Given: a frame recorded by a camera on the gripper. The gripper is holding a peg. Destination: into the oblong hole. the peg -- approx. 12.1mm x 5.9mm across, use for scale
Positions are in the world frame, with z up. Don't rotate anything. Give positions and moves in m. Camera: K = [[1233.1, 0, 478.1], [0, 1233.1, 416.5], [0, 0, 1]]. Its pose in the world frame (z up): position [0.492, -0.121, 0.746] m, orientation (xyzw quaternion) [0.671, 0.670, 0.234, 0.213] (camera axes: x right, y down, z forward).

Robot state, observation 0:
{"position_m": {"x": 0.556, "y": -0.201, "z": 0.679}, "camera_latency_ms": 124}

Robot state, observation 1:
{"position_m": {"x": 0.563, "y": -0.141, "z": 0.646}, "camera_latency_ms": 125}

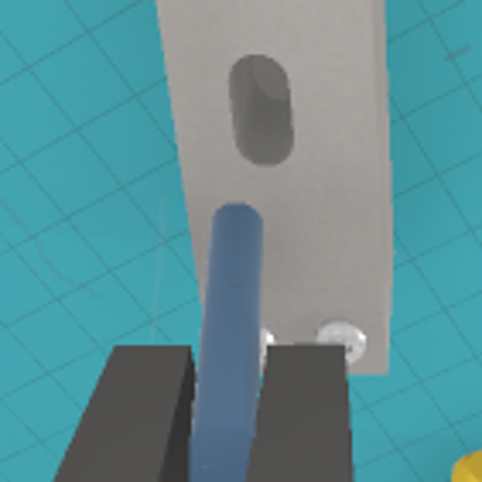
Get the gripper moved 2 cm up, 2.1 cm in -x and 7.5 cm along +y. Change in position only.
{"x": -0.021, "y": 0.075, "z": 0.020}
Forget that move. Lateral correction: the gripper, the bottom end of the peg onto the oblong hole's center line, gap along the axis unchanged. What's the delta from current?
{"x": -0.017, "y": 0.004, "z": 0.000}
